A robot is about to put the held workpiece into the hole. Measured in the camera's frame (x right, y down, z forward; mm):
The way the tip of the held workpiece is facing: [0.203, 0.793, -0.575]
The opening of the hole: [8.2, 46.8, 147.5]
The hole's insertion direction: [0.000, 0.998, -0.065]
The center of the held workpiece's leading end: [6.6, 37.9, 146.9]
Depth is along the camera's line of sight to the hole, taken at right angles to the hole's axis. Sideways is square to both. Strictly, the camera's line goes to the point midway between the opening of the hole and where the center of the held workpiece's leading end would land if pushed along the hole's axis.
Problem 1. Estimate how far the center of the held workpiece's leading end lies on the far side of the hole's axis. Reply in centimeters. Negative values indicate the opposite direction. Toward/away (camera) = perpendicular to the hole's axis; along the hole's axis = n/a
-0.12

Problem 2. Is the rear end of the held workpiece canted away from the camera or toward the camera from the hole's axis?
away

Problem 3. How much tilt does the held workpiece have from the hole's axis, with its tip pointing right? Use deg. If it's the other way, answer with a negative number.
13

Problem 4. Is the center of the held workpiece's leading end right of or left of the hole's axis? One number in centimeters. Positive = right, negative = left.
-0.15
